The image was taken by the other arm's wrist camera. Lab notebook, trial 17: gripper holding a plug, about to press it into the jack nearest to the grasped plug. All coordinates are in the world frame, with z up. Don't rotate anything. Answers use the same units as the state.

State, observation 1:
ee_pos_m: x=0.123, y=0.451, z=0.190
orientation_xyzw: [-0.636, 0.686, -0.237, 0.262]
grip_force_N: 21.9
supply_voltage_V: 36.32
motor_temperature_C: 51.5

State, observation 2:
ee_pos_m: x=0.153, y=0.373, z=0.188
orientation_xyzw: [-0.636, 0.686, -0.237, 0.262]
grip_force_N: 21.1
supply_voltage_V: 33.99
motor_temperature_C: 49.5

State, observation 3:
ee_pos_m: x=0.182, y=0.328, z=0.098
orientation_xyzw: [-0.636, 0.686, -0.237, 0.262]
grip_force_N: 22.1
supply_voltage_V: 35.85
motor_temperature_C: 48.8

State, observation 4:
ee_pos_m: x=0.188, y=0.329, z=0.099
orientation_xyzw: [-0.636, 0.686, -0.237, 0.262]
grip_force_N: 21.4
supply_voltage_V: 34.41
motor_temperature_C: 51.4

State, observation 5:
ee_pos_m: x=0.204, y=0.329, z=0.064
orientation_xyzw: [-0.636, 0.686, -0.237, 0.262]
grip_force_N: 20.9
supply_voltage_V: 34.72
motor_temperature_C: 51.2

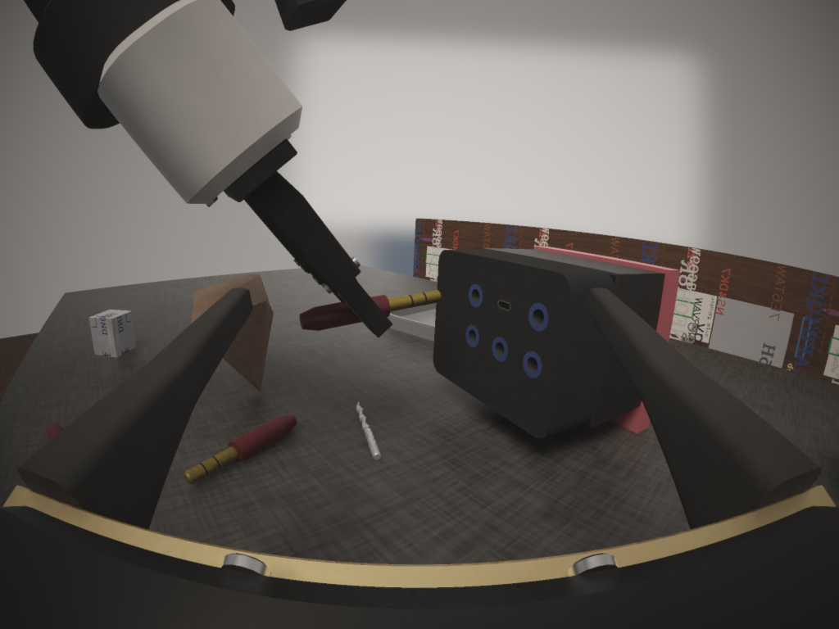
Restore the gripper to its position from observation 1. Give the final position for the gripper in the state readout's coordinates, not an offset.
x=0.123, y=0.451, z=0.190
